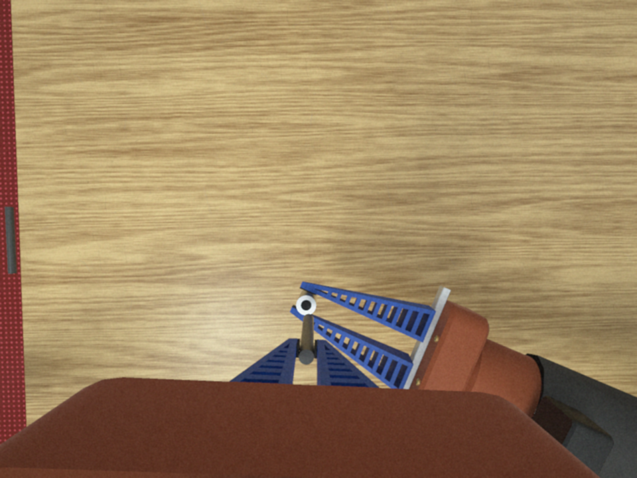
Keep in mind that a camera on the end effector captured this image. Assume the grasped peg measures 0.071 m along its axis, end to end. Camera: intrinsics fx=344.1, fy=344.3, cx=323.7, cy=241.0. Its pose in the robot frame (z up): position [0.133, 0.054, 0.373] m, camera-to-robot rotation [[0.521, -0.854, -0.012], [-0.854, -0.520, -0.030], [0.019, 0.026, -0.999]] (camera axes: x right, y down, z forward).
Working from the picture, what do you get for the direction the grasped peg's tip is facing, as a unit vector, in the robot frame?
[-0.01, 0.01, -1.00]
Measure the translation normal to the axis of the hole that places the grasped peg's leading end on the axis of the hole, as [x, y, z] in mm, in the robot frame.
[0.9, 4.3, -0.1]
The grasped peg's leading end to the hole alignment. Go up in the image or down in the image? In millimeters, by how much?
Up, 3.0 mm
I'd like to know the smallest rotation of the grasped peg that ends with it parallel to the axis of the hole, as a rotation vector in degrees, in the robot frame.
[-2, -1, 0]
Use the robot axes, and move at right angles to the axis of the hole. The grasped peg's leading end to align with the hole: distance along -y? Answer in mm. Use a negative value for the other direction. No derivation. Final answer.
-4.3
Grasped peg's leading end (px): (308, 319)
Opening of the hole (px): (306, 305)
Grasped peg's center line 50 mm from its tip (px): (307, 342)
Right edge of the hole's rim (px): (311, 305)
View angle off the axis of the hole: 12°
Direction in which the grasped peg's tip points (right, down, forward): [-0.03, -0.03, 1.00]
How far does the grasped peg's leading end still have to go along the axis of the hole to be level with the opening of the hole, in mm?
Can't tell exactly from nearly end-on: probably 7 to 35 mm. A side view would settle it.
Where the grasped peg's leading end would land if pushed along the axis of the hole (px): (310, 309)
